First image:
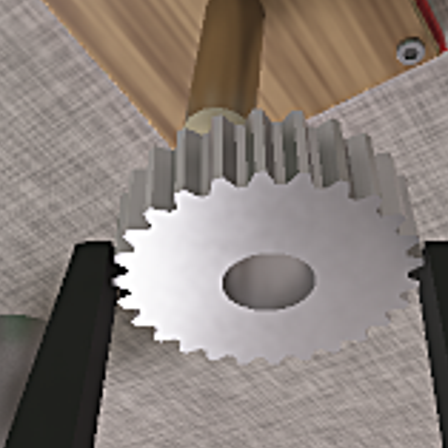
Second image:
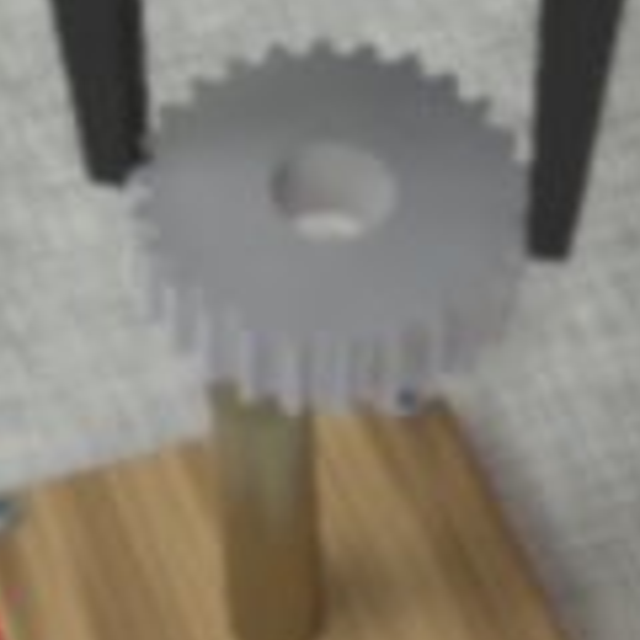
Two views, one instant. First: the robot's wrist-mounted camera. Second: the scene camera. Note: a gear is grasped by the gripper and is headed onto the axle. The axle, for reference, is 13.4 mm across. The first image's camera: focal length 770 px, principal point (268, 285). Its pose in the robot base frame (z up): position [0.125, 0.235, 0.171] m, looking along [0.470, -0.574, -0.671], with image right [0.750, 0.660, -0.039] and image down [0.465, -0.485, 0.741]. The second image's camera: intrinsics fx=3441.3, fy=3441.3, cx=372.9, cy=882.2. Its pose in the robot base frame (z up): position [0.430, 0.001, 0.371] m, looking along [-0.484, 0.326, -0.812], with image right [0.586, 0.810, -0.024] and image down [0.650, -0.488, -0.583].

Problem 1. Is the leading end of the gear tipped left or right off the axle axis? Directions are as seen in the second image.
left

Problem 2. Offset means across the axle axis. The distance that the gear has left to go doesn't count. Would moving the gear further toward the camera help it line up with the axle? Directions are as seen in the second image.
No

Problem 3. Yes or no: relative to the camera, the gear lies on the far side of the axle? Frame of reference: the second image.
No

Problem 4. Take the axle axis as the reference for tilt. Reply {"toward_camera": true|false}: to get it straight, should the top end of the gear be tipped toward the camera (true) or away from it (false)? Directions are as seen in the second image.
{"toward_camera": false}

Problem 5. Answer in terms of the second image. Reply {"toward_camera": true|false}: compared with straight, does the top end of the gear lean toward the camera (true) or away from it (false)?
{"toward_camera": true}

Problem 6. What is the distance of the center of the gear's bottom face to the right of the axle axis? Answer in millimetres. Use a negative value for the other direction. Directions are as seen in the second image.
9.4
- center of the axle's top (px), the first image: (218, 138)
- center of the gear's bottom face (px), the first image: (265, 223)
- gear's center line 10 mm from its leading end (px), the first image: (268, 270)
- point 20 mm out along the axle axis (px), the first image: (208, 211)
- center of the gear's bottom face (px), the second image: (329, 260)
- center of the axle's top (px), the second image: (259, 386)
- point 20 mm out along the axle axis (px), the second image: (251, 271)
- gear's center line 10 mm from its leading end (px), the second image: (331, 204)
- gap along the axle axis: 23.1 mm
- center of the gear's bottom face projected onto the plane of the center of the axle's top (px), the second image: (335, 395)
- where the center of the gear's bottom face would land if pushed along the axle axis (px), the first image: (270, 137)
